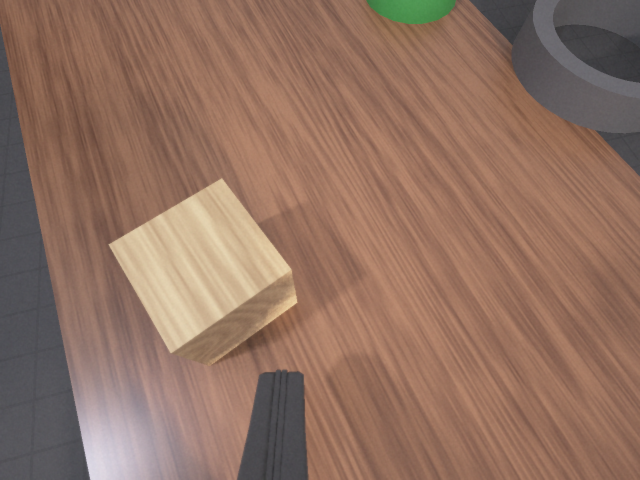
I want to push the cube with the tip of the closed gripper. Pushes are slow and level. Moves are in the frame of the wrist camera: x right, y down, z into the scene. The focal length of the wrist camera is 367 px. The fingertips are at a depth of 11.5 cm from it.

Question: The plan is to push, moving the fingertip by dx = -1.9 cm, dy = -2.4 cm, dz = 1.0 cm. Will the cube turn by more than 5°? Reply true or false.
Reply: false

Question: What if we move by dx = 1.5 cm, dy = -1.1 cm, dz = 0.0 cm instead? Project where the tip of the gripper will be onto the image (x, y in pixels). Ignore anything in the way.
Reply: [330, 345]

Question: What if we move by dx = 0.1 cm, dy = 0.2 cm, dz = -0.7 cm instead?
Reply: [283, 398]
